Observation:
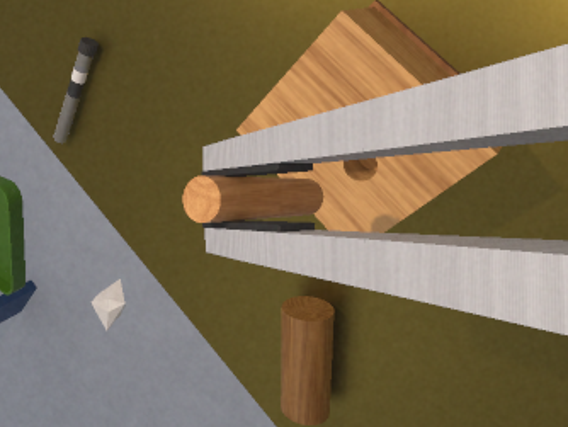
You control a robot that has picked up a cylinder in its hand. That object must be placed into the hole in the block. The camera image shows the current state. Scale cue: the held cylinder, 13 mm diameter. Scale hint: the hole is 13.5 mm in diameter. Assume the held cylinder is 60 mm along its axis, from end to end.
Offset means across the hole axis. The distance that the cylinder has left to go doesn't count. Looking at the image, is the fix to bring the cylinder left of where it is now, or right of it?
The fix is to bring it right.
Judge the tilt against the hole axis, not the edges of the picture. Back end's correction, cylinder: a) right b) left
a
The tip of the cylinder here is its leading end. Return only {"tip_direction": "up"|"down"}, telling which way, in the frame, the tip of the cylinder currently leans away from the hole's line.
{"tip_direction": "down"}
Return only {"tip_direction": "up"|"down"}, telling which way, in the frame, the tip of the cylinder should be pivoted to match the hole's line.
{"tip_direction": "up"}
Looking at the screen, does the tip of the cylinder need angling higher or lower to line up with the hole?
Higher
